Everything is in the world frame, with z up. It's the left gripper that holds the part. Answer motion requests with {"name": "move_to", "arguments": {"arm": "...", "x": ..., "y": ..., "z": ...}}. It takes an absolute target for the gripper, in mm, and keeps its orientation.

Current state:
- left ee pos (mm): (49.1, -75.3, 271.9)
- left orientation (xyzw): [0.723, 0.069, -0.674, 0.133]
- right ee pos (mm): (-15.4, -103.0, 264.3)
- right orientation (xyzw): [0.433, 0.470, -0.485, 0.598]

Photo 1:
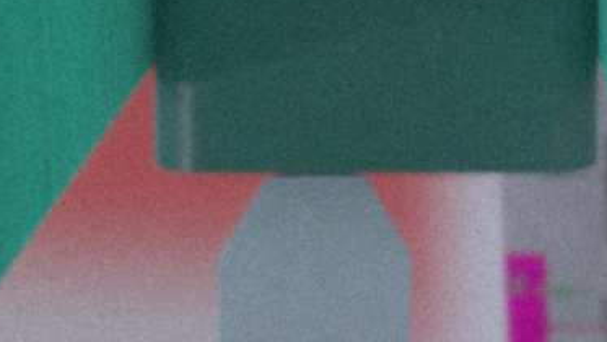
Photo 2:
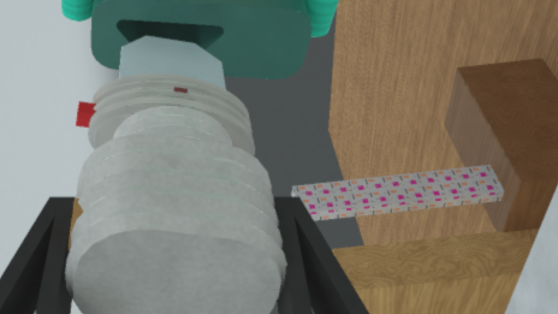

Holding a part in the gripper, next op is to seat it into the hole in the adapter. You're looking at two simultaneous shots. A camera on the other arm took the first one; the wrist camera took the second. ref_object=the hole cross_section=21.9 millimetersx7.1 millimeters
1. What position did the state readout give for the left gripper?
(49.1, -75.3, 271.9)

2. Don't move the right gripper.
{"name": "move_to", "arguments": {"arm": "right", "x": -15.4, "y": -103.0, "z": 264.3}}
